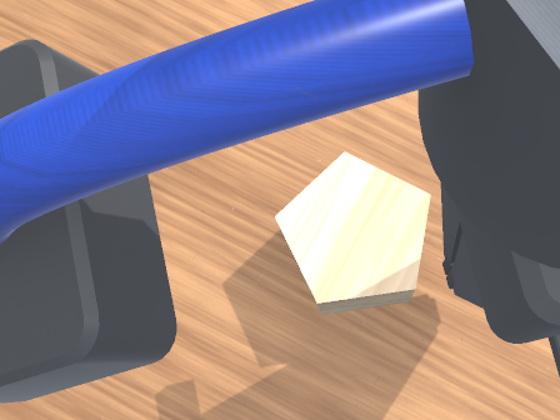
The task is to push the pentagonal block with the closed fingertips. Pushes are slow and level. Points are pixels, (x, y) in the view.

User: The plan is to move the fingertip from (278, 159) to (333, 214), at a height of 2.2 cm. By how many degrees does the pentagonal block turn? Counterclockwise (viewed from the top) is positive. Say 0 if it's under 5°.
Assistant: 0
